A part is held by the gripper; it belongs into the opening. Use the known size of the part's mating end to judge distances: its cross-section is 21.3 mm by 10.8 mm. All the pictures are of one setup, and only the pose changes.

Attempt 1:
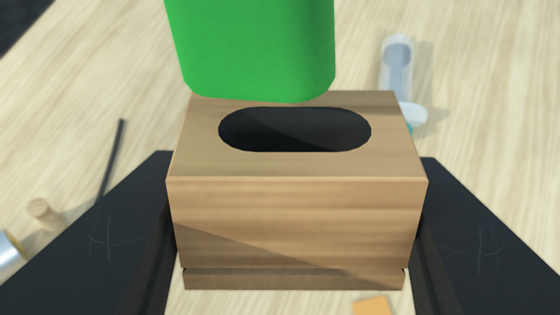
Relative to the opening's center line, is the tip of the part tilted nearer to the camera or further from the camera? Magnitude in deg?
3 degrees further

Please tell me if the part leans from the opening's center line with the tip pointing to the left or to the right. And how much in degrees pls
6 degrees right
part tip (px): (258, 79)

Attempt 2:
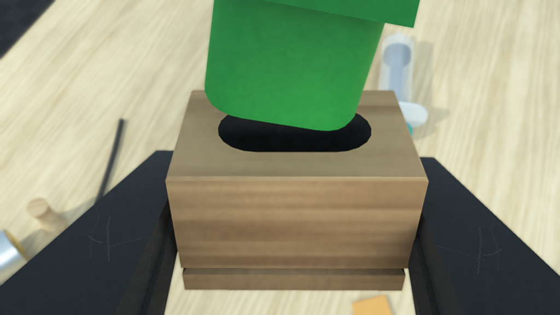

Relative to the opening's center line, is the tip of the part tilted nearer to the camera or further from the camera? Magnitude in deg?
1 degree nearer

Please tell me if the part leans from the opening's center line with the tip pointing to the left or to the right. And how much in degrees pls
11 degrees left
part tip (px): (279, 104)

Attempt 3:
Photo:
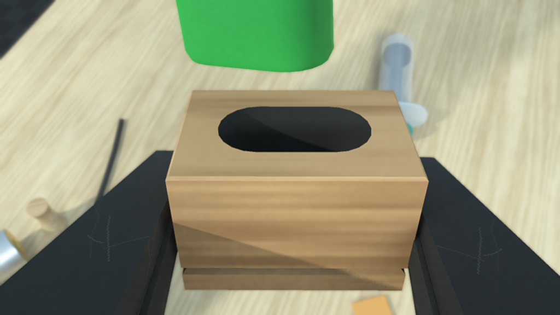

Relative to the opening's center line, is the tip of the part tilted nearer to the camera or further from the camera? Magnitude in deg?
5 degrees nearer

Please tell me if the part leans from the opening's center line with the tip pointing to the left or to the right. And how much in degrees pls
5 degrees right
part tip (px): (257, 54)

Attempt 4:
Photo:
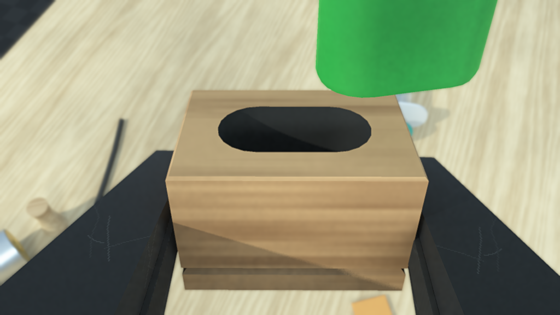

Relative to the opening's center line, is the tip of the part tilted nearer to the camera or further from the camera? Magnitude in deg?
0 degrees

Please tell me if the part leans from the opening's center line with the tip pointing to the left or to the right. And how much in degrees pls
0 degrees
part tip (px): (396, 73)

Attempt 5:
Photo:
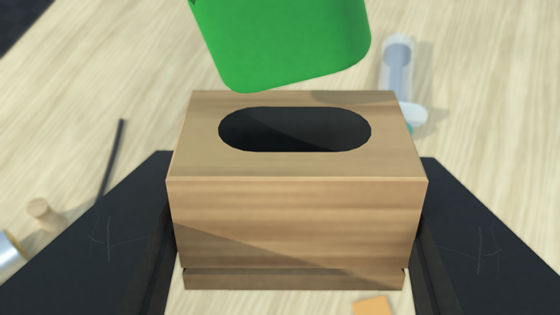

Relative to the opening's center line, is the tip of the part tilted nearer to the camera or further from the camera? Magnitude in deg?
3 degrees further

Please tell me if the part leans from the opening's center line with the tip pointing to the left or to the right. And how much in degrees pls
17 degrees right
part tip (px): (296, 63)

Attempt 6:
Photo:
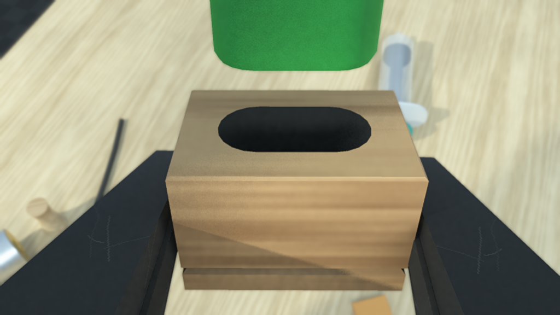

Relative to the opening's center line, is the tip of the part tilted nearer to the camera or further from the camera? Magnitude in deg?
0 degrees

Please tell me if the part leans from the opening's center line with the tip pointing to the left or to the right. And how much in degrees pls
0 degrees
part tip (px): (294, 52)

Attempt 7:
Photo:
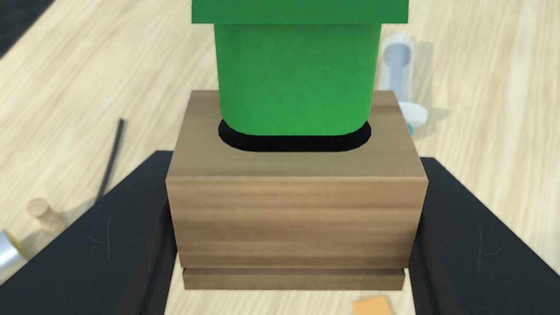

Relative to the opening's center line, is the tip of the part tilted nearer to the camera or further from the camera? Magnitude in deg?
0 degrees

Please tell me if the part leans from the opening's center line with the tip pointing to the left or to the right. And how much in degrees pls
0 degrees
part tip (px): (294, 115)

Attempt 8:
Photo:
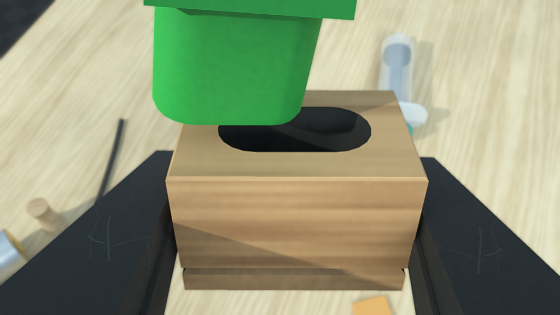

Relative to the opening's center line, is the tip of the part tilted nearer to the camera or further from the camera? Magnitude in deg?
0 degrees

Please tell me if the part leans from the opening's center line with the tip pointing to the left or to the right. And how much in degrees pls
10 degrees left
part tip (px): (228, 104)
